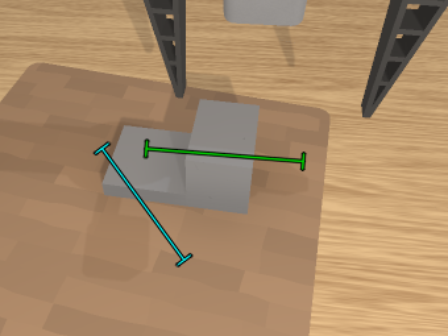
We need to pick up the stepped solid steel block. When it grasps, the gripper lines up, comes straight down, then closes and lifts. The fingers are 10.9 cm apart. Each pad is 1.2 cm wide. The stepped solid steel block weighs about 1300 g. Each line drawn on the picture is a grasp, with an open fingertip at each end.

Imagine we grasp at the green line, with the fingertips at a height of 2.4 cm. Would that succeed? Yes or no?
Yes
